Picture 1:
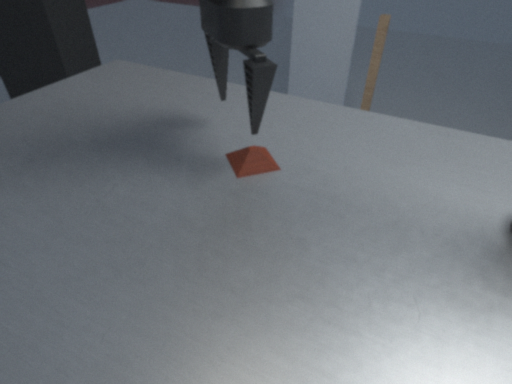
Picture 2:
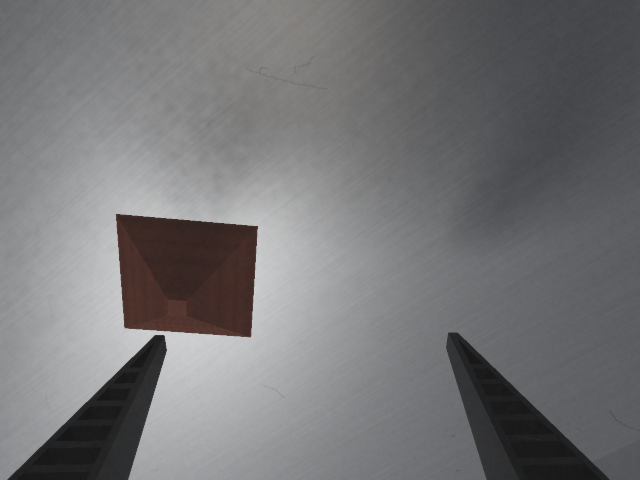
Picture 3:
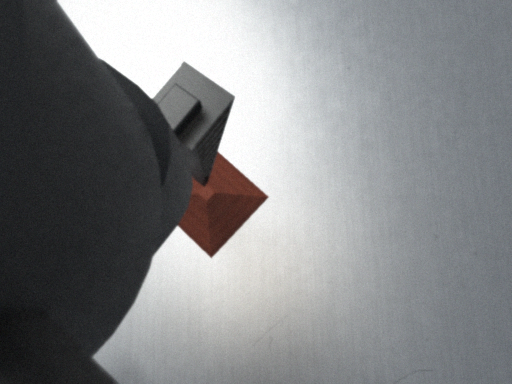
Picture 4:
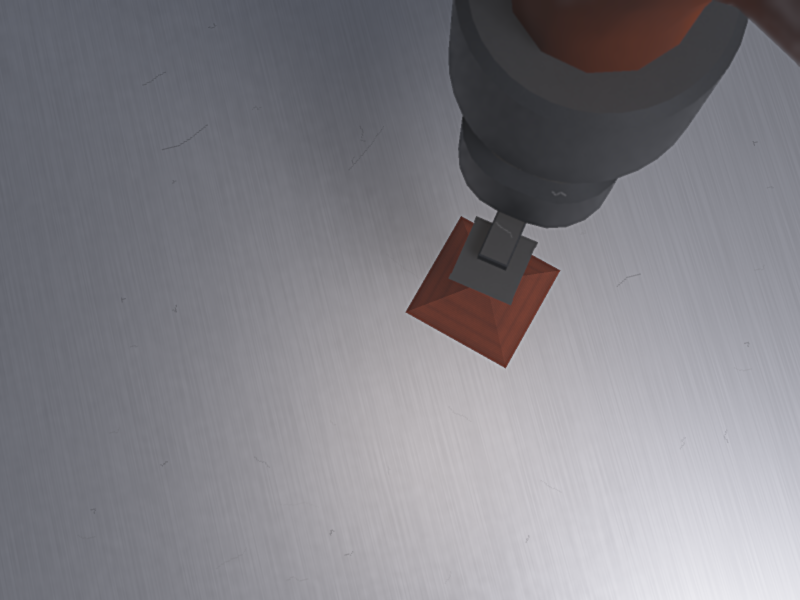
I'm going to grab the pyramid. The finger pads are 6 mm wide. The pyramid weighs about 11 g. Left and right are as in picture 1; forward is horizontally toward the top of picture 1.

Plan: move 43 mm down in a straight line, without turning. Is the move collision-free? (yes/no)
no
